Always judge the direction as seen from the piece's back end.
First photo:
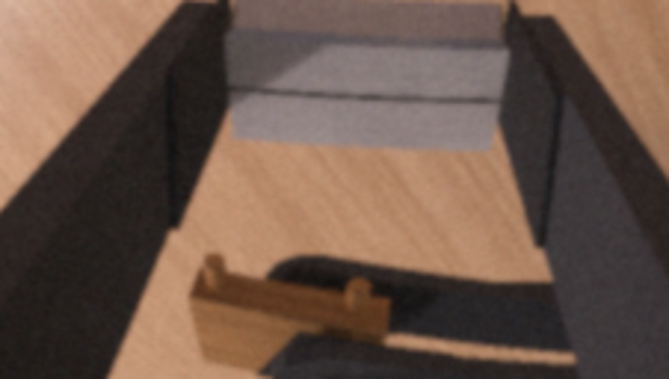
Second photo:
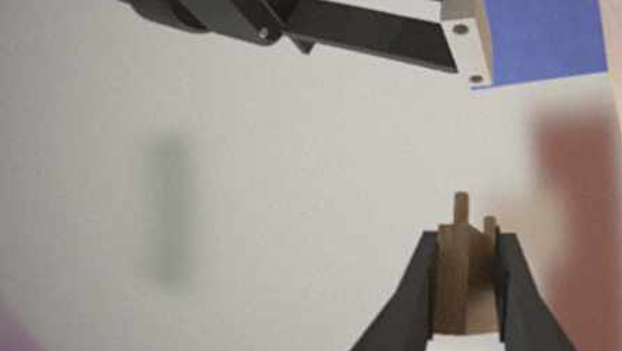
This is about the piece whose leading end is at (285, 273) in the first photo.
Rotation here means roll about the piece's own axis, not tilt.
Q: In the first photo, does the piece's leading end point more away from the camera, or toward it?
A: toward
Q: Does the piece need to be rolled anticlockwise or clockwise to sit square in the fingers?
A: clockwise
